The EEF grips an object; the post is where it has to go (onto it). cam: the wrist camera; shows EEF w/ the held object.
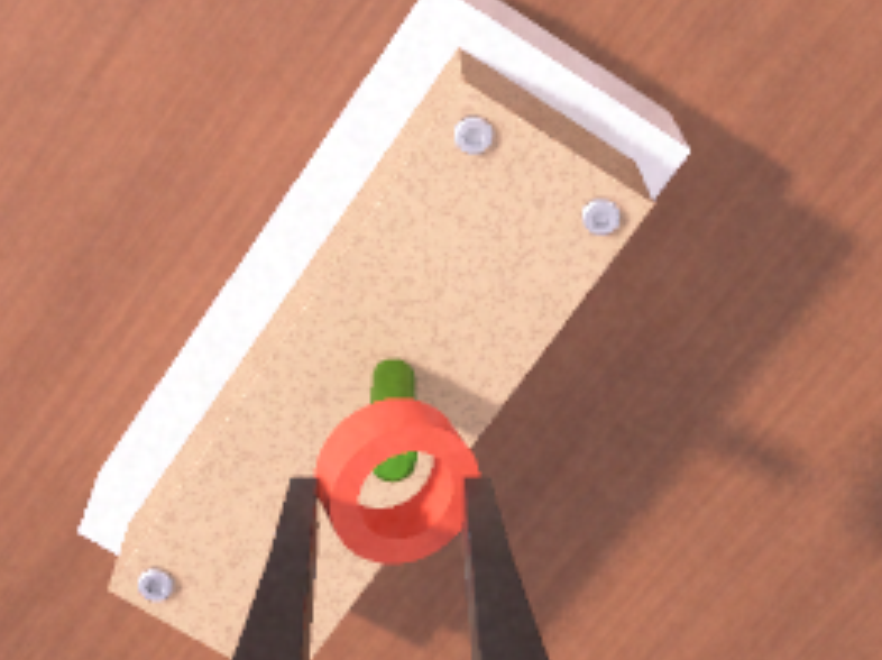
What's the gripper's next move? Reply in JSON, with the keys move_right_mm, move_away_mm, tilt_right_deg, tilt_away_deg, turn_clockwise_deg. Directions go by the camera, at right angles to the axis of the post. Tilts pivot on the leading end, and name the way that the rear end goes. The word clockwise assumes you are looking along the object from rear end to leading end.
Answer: {"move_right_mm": 0.6, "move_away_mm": 7.8, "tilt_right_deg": -18, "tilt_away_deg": -3, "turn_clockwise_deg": 0}
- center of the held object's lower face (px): (387, 465)
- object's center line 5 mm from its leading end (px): (400, 486)
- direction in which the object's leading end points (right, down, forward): [-0.31, -0.35, 0.89]
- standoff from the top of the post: 14.9 mm
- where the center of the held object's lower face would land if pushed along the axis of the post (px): (388, 410)
